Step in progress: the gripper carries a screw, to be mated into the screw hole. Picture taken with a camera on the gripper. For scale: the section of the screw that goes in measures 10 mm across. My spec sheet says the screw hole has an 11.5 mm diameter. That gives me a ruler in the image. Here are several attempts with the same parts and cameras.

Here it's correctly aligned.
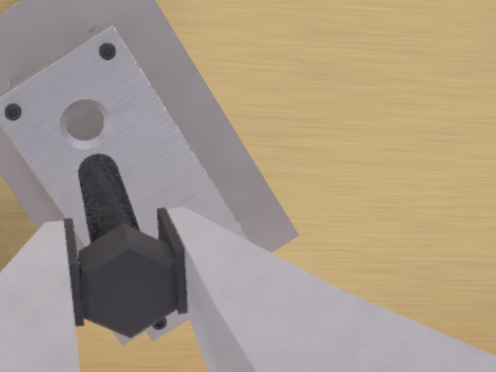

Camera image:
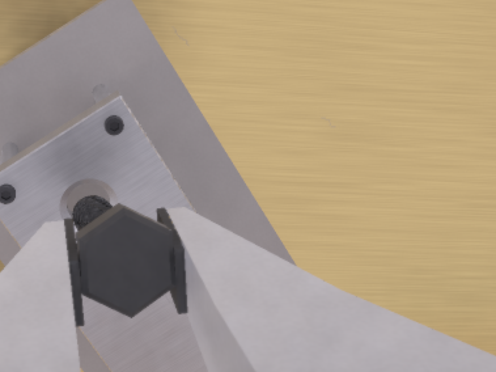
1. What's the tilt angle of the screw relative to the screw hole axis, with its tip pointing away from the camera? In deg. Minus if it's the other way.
15
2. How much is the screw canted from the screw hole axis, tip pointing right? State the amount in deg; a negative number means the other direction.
-4
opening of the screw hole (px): (89, 206)
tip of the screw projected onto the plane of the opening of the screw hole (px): (88, 195)

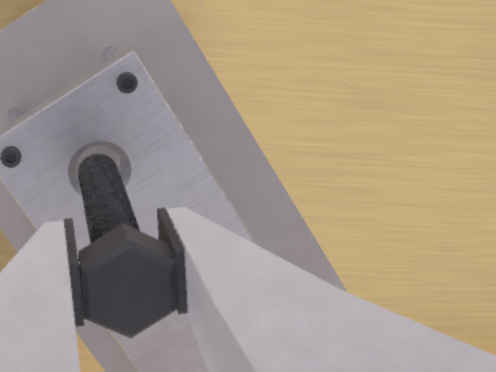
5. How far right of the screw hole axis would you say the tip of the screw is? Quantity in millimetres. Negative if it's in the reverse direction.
0
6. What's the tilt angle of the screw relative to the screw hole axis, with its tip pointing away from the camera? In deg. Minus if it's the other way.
0
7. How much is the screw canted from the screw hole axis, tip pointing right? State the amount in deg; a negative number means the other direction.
0
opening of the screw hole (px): (99, 171)
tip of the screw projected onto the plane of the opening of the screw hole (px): (97, 170)

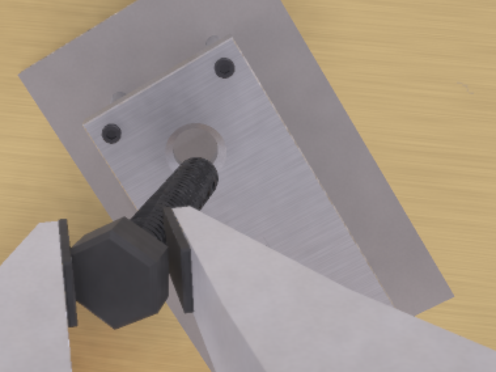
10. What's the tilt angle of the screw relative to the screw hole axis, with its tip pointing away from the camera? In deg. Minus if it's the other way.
4
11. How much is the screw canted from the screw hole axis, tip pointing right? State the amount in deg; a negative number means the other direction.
17
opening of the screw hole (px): (195, 152)
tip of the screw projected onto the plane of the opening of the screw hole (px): (196, 160)

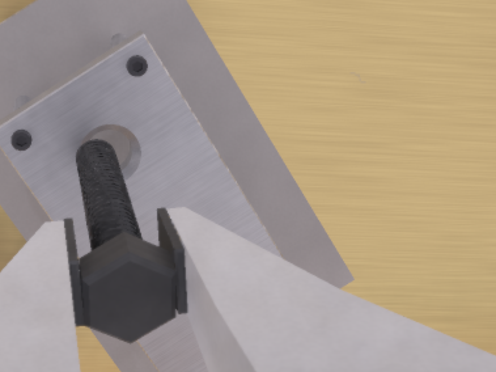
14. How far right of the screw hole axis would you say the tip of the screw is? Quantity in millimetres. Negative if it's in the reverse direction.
-3
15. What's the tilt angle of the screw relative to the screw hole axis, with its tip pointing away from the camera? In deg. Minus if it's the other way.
-6
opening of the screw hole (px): (109, 154)
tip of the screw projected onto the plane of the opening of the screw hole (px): (95, 154)

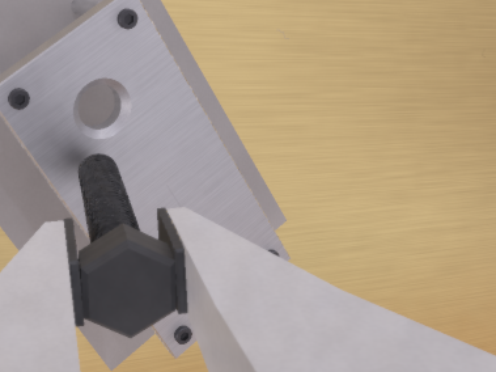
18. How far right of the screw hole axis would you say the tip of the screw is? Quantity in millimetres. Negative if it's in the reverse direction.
-3
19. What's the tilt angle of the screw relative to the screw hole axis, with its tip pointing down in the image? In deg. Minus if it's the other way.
-2
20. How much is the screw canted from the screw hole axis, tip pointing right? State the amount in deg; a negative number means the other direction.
16
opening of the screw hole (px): (102, 108)
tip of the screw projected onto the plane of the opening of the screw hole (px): (90, 165)

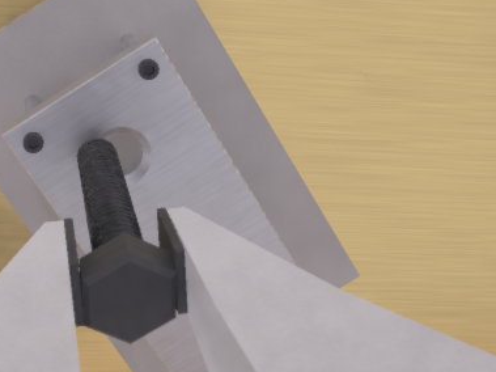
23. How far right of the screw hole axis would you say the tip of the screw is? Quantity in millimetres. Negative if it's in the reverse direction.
-5
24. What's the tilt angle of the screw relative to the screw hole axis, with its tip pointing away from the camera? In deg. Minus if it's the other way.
-5
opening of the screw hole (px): (120, 157)
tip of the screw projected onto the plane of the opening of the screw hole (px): (96, 152)

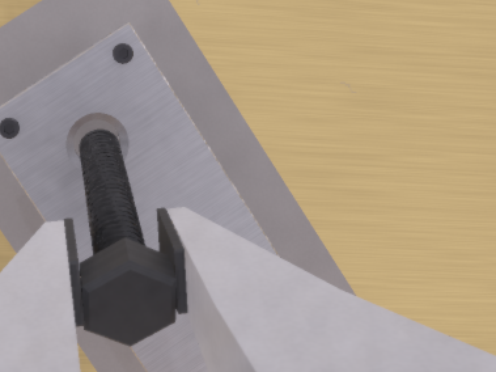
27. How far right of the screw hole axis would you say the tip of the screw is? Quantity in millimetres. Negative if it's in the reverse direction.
0
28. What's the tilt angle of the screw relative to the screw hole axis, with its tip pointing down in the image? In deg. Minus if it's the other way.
-19
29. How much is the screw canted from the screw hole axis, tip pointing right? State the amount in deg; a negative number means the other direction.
-1
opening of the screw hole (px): (97, 144)
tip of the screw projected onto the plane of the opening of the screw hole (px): (98, 144)
